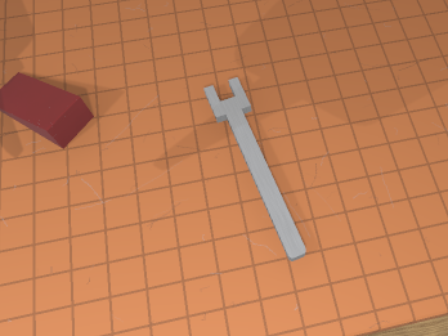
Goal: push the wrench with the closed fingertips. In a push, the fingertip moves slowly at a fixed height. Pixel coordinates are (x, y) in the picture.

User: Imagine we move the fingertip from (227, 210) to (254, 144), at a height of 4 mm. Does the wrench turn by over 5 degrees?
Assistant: No.
